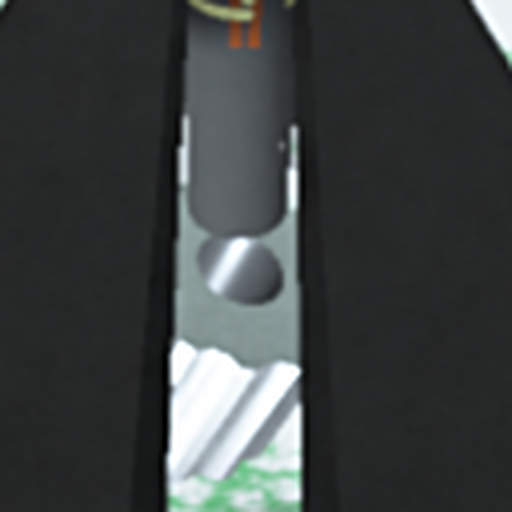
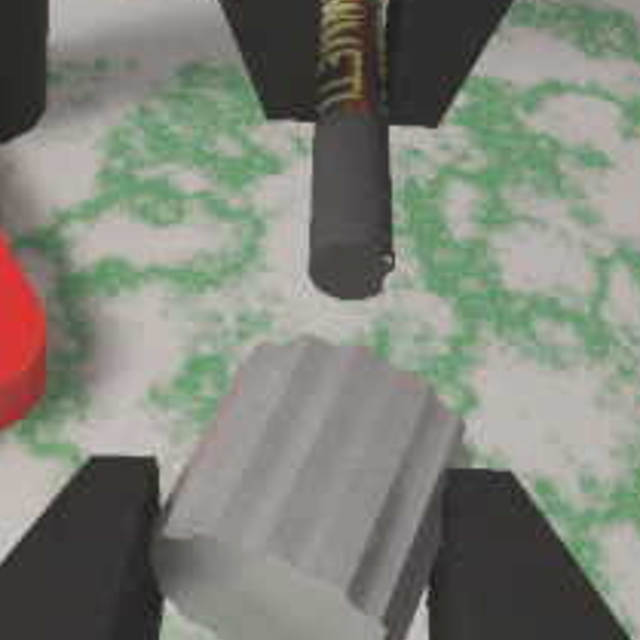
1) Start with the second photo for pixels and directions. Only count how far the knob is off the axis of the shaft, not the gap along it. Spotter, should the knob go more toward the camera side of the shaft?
Yes
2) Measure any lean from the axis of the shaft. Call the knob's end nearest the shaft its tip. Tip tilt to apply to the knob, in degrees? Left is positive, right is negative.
+20°
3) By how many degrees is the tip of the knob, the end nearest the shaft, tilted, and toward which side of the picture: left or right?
20° to the right
